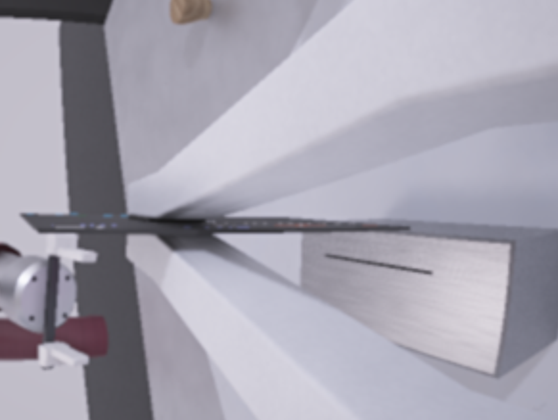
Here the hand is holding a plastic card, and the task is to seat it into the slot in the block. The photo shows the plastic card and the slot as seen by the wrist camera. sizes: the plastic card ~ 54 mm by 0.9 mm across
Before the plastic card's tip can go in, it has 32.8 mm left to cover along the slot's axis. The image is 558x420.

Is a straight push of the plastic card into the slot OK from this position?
No. Shift the plastic card 13.9 mm toward the bottom of the picture and 18.0 mm to the far side. Then push it straight in.

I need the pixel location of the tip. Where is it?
(339, 222)

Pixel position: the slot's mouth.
(373, 263)

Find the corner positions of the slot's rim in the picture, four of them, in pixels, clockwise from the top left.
(327, 253), (430, 270), (430, 274), (326, 257)

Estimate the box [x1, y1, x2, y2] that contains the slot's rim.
[326, 253, 430, 274]

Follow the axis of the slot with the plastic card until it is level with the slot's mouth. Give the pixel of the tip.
(408, 218)

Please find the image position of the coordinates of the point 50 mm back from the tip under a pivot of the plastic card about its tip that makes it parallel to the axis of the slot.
(181, 228)

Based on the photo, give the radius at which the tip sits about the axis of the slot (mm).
22.8 mm
